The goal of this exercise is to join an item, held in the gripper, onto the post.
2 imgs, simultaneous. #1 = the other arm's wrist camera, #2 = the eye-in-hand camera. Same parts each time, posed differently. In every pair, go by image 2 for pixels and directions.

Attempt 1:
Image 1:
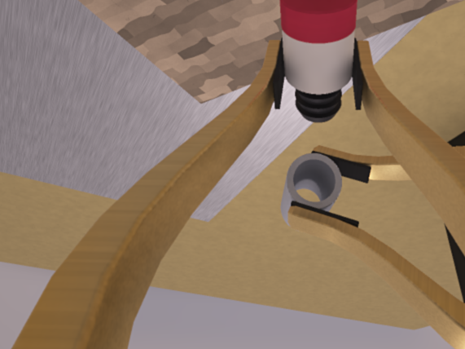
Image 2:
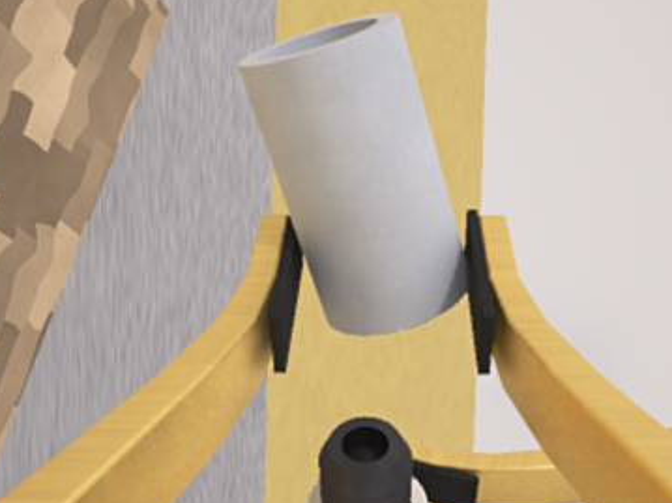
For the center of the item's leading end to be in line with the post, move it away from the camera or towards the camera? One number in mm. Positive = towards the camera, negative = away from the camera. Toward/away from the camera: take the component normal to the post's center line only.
-0.1

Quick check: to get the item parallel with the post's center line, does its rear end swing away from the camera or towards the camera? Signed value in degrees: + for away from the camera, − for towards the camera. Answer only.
-14
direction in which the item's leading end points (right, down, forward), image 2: [0.29, 0.89, 0.35]

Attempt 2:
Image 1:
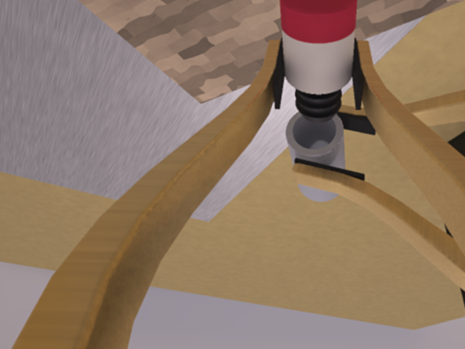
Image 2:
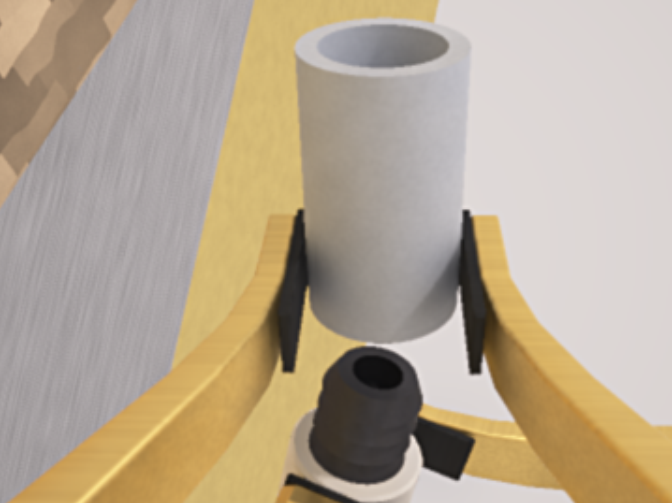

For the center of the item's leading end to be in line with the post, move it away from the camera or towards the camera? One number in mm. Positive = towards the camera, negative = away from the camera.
+1.9

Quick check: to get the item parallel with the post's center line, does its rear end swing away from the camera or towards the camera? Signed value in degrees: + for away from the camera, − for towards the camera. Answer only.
+3
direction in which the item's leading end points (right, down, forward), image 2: [0.01, 0.85, 0.53]

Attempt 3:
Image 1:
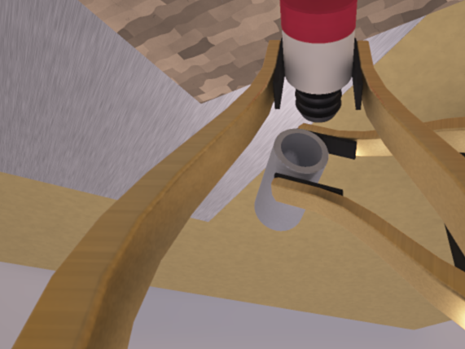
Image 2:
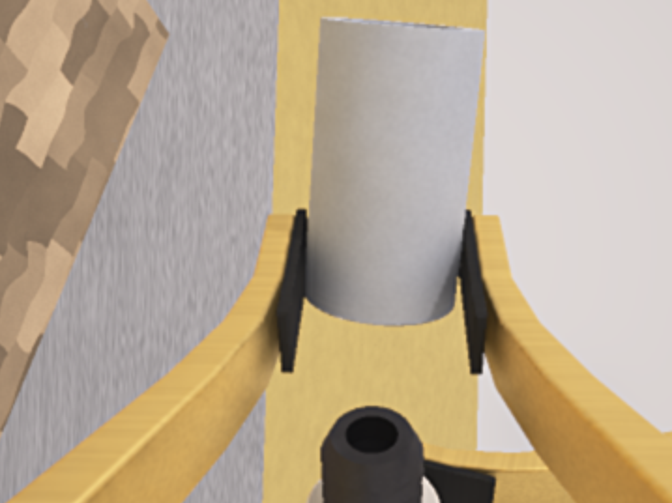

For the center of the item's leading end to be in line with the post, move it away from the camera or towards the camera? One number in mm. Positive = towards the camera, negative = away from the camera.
+6.5

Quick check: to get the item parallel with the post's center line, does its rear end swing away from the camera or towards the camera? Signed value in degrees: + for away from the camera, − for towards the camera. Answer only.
-16
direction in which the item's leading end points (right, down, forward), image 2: [-0.08, 0.96, 0.27]

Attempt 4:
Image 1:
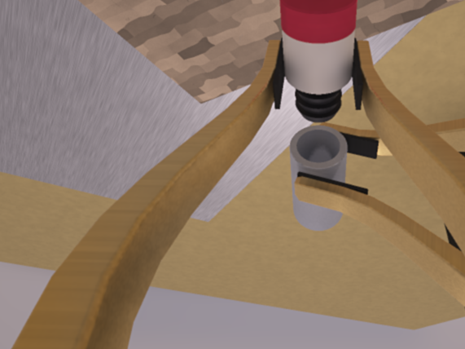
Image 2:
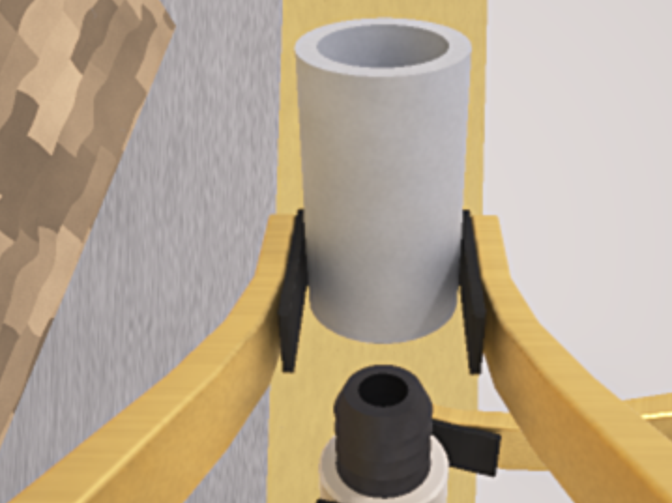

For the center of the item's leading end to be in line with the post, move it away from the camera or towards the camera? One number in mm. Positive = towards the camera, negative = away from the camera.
0.0

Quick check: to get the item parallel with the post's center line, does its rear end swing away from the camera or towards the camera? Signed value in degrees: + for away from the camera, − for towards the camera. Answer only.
0
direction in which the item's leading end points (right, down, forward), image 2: [0.01, 0.85, 0.53]
